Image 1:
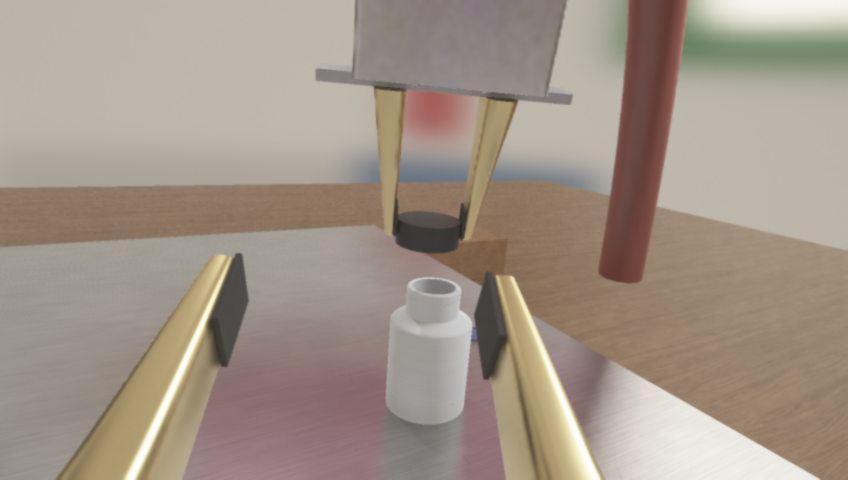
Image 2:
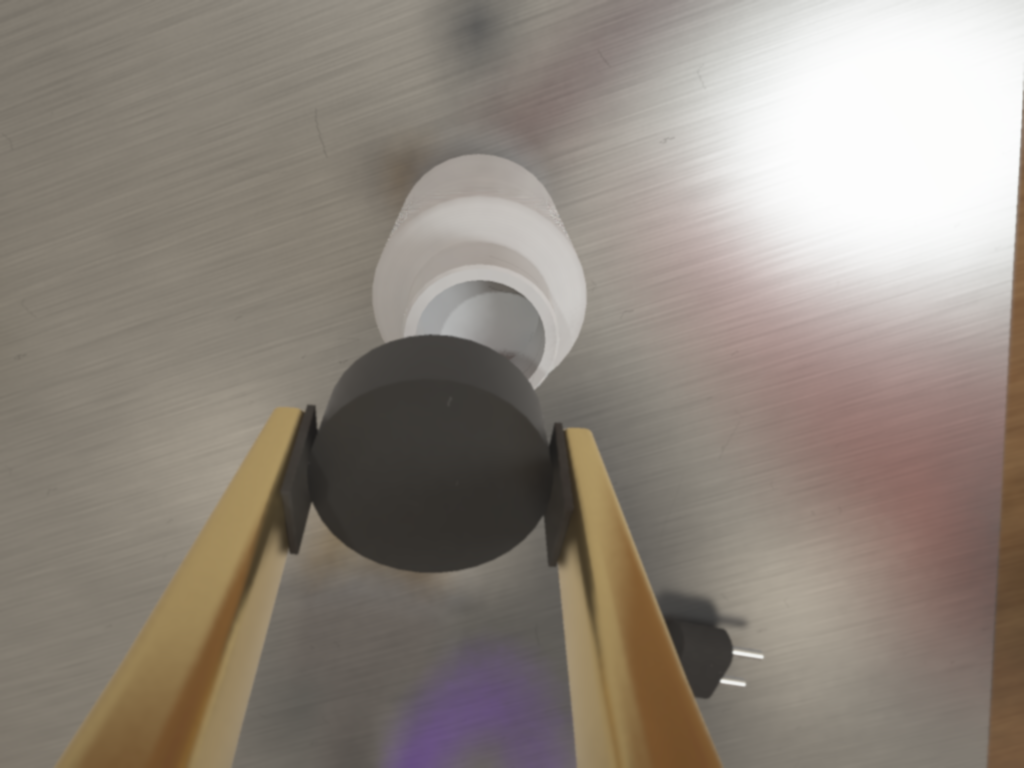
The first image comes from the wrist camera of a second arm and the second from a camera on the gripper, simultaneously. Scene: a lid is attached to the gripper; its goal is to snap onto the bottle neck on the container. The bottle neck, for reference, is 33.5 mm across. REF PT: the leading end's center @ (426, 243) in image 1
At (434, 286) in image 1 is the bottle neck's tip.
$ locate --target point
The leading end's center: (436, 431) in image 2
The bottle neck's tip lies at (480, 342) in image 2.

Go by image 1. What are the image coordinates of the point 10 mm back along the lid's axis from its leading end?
(428, 227)
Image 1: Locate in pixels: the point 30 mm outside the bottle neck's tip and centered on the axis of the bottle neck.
(438, 239)
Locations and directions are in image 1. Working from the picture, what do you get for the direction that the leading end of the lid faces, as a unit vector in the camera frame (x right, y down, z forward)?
[-0.09, 0.95, 0.29]
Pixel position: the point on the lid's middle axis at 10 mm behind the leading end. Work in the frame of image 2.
(433, 466)
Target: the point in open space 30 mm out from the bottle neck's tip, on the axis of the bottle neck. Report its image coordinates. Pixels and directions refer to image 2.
(481, 414)
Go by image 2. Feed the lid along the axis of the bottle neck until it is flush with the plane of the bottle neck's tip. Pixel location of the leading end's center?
(443, 359)
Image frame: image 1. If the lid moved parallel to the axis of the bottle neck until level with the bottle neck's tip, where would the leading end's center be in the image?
(423, 288)
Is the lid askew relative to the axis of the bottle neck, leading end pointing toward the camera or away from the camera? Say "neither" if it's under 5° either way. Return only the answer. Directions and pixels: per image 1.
neither
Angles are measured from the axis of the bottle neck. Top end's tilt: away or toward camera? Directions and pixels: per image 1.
toward
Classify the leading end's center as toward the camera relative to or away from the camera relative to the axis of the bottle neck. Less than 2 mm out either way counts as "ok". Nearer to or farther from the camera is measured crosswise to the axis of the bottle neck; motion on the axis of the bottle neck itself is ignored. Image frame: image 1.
Toward
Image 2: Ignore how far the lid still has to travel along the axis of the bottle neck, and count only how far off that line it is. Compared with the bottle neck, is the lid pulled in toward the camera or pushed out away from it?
Pushed out
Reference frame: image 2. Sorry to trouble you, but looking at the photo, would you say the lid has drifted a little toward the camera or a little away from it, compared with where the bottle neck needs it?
away
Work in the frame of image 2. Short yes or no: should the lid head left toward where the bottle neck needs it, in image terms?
No
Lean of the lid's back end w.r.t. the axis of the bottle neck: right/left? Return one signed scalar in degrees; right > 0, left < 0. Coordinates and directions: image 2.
+1
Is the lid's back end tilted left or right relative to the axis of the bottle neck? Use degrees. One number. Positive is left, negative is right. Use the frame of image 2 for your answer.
-1
